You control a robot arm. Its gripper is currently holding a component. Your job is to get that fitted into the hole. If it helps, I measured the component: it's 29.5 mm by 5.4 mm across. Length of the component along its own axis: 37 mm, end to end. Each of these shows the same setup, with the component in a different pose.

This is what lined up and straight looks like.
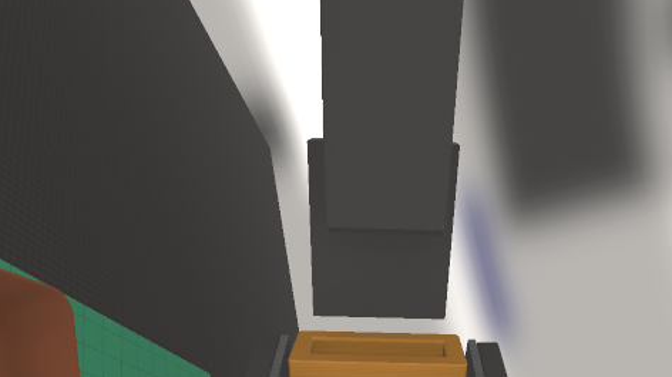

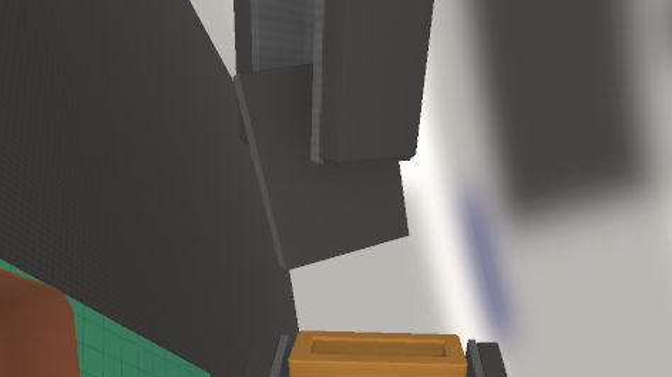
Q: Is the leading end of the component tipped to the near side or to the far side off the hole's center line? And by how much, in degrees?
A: 0.6° to the near side

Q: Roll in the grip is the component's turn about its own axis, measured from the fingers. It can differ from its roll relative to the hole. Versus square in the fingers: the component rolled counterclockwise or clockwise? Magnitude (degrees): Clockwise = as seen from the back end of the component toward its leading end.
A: 22.5° clockwise
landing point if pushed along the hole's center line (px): (346, 339)

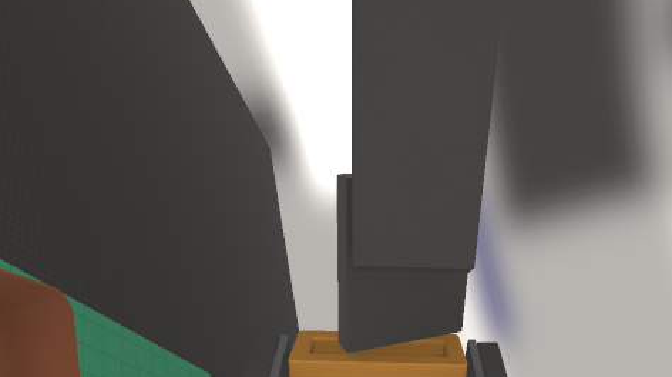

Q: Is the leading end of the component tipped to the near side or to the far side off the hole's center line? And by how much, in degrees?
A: 0.0°

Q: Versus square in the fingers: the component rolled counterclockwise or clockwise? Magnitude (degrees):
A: 24.9° counterclockwise
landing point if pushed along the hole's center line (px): (401, 347)

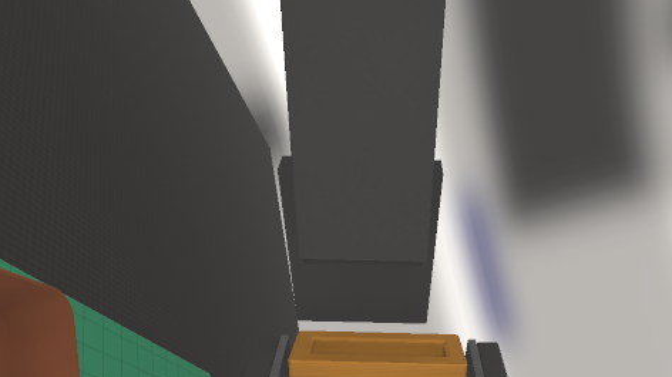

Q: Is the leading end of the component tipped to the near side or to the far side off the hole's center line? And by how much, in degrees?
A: 18.7° to the far side

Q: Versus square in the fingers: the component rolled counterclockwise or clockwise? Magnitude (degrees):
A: 0.0°
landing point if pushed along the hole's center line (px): (362, 343)
